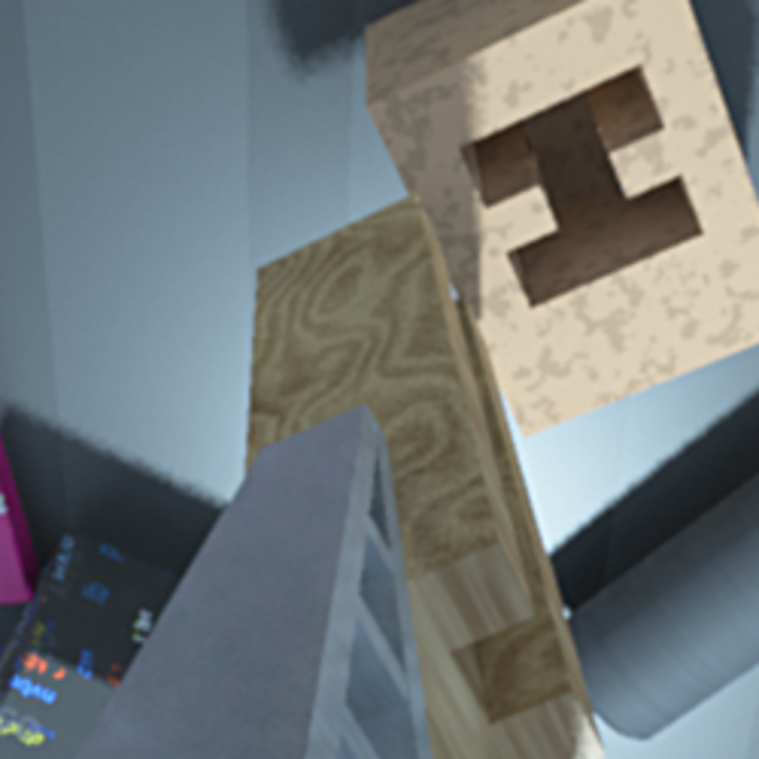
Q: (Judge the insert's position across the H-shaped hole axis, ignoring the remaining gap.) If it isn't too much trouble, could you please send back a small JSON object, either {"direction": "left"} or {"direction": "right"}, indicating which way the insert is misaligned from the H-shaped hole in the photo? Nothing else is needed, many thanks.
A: {"direction": "left"}

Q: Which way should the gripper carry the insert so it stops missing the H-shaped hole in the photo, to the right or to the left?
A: It should carry it to the right.

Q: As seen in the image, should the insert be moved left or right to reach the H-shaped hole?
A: Right

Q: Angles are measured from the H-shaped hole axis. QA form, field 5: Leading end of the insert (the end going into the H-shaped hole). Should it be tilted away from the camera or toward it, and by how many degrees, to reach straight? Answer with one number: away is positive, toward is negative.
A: -2°

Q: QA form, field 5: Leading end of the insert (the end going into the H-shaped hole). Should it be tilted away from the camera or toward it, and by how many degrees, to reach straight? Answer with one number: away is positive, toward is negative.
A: -2°

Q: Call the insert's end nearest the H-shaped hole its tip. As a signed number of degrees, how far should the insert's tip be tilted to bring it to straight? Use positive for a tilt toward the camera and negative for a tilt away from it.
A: +2°

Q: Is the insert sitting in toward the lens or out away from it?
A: out

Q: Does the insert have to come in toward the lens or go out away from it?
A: in

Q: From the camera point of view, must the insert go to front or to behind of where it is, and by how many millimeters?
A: To front, 9 mm

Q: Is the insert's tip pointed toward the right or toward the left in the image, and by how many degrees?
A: Toward the left, 3°

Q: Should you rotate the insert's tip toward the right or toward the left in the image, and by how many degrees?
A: Toward the right, 3°

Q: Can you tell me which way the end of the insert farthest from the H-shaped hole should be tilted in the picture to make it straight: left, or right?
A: Left
